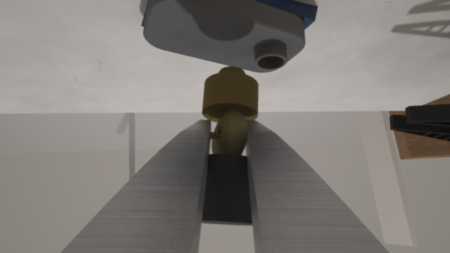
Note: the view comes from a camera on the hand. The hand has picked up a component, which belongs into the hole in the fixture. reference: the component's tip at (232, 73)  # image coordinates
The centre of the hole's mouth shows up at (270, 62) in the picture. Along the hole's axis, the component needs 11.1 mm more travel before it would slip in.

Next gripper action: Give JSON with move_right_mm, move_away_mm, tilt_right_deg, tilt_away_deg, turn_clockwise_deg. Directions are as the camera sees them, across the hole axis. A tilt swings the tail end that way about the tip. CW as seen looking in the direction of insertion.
{"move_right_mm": 18.7, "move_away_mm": 10.8, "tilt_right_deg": 2, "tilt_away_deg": 2, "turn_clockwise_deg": 0}

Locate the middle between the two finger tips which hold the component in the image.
(228, 126)

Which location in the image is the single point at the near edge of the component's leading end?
(231, 66)

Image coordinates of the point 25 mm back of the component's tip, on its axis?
(229, 123)

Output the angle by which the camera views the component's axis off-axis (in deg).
60

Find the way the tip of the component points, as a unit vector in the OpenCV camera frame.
[0.05, -0.94, 0.34]

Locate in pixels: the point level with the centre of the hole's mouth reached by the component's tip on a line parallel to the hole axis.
(232, 52)

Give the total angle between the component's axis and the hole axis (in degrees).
3
